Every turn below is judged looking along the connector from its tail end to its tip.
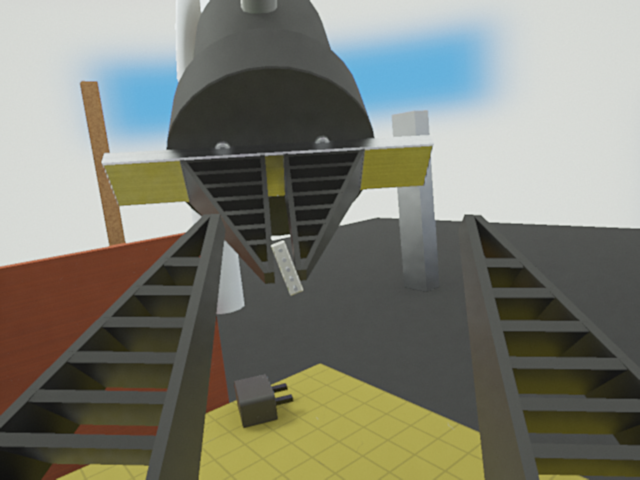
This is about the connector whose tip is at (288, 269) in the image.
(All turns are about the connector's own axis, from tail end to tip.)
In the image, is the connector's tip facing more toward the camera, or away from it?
Toward
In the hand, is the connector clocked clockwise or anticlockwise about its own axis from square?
Clockwise
